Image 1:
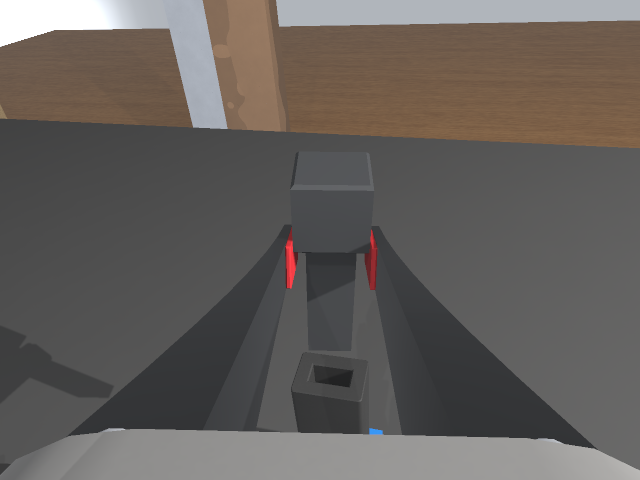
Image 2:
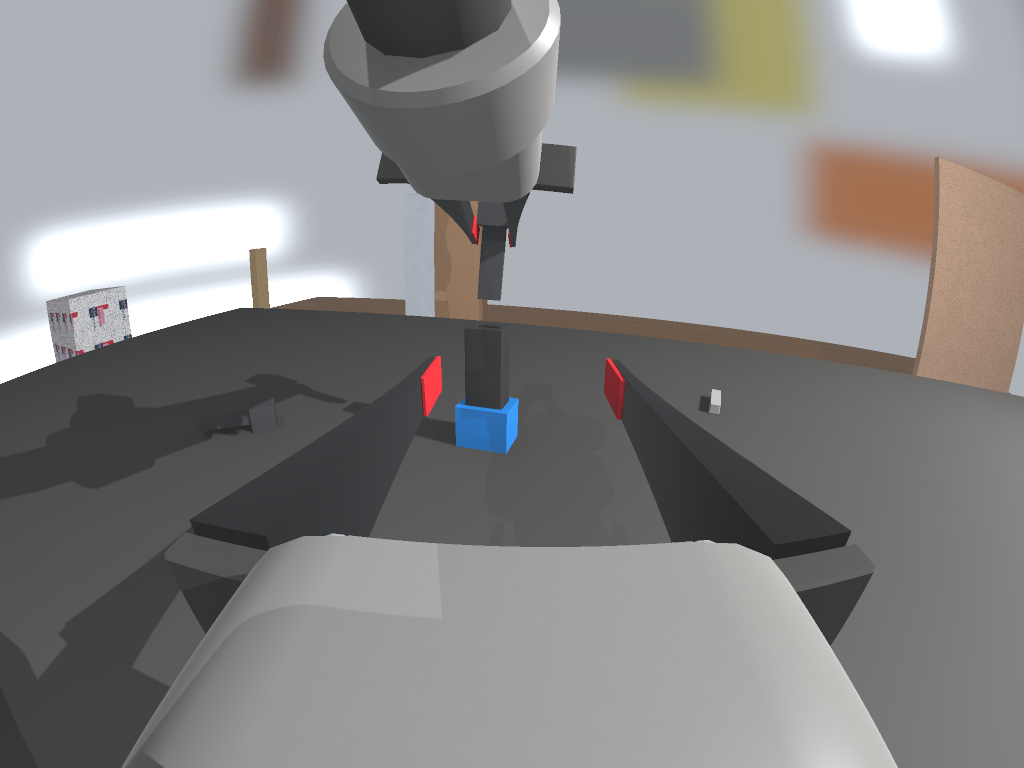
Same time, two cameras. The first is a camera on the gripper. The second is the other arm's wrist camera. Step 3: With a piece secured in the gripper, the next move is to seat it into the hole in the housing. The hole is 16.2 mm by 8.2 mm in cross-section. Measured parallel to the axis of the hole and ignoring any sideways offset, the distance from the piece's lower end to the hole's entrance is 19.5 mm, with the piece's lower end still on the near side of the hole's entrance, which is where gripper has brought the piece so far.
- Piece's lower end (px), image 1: (329, 342)
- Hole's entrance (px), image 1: (330, 374)
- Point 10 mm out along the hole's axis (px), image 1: (329, 358)
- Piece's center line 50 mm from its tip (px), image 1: (331, 233)
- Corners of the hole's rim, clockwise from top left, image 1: (313, 364), (352, 369), (348, 386), (308, 380)
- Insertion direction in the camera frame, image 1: [0.07, 0.80, 0.59]
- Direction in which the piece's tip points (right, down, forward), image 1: [0.00, 0.80, 0.60]
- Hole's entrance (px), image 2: (487, 326)
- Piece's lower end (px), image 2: (489, 299)
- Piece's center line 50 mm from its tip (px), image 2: (494, 227)
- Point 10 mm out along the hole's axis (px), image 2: (487, 312)
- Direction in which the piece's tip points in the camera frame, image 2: [-0.09, 0.94, 0.34]
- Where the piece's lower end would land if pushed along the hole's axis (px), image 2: (488, 326)
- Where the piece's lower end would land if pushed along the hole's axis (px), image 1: (332, 376)

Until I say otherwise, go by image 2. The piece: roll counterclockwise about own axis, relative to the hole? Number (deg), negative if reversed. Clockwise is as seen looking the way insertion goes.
11

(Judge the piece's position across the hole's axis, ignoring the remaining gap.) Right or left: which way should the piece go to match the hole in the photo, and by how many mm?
Left, 0.7 mm

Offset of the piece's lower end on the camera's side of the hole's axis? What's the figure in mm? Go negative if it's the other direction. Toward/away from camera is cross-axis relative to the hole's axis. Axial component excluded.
0.8

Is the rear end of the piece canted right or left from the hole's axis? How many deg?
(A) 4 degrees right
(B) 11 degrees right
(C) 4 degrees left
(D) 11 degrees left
A

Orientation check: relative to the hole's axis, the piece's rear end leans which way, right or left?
Right

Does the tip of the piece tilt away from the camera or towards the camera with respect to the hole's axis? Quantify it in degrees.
Away, 1 degree

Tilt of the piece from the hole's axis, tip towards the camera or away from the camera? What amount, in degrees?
Away, 1 degree
